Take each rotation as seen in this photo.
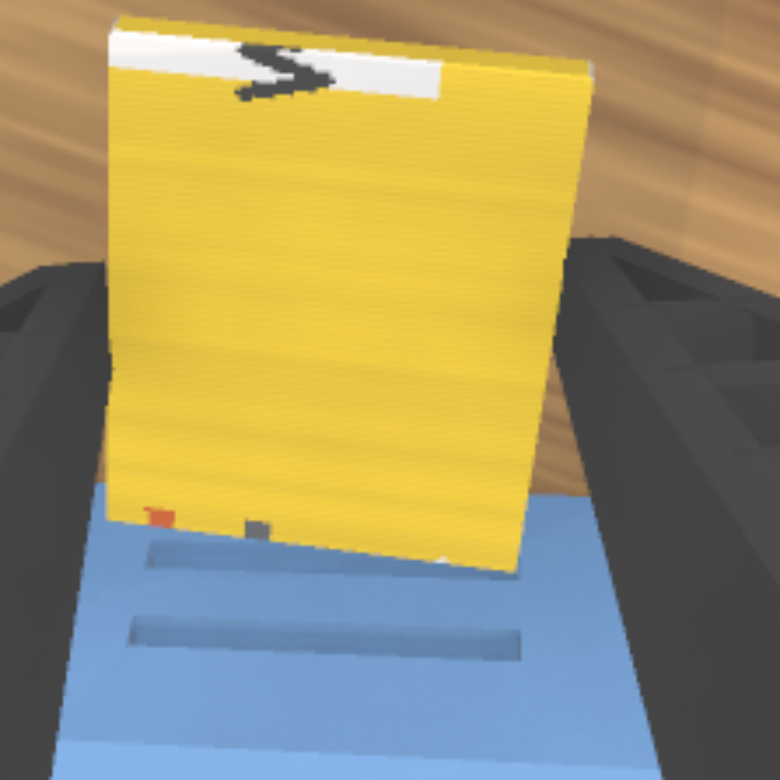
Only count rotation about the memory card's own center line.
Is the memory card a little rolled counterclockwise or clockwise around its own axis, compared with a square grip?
clockwise
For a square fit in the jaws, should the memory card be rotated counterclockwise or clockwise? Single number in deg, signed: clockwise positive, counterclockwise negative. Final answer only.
-7
